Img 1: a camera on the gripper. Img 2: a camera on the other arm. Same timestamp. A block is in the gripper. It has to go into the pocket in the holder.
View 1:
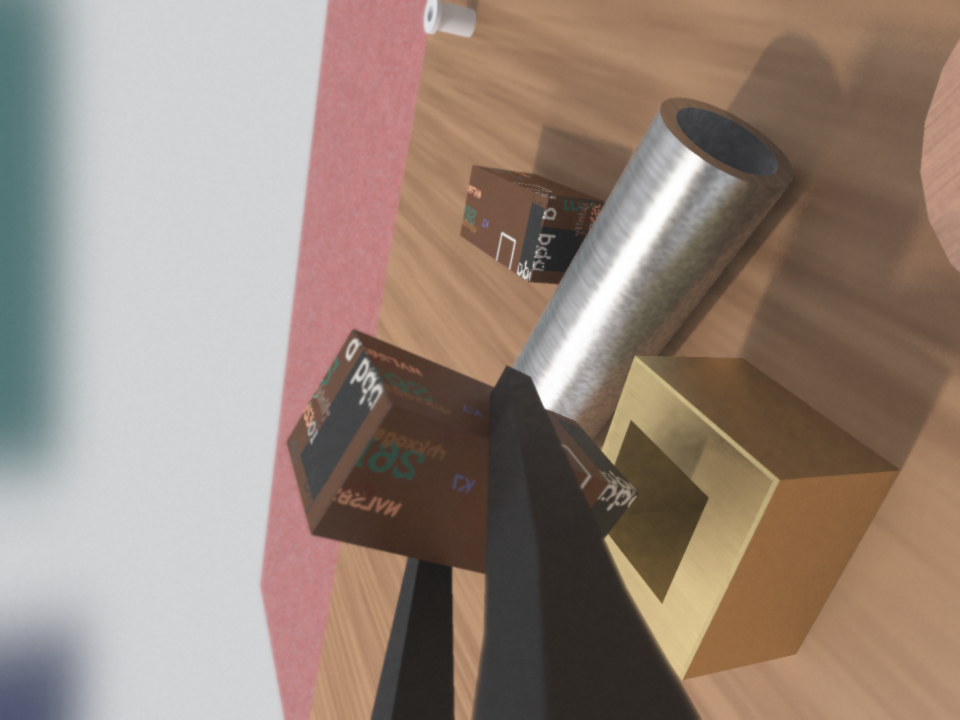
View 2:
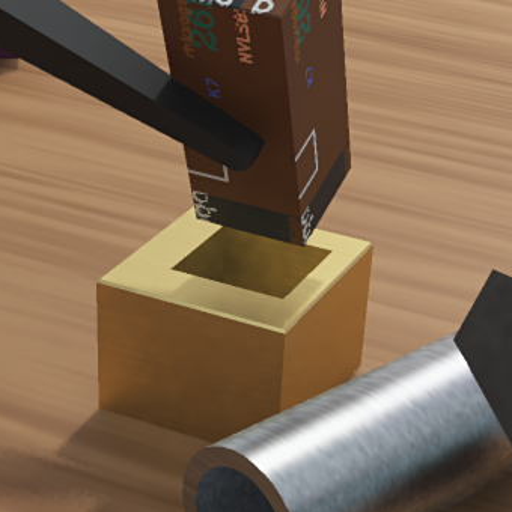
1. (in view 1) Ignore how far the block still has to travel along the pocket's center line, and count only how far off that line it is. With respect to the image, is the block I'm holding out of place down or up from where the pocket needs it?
up
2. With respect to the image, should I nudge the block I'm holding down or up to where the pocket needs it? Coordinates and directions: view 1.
down
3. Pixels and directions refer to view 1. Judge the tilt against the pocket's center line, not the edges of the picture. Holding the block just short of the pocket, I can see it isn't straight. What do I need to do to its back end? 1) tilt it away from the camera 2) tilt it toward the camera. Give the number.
1
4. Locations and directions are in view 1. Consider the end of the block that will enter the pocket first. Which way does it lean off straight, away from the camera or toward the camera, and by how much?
Away from the camera, 14.0°
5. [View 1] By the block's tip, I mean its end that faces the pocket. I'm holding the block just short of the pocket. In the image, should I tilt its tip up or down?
Up
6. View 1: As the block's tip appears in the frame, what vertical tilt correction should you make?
Tip tilted up
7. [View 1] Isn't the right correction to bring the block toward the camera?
Yes
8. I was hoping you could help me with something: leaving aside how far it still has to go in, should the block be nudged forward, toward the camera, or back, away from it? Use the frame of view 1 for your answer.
forward
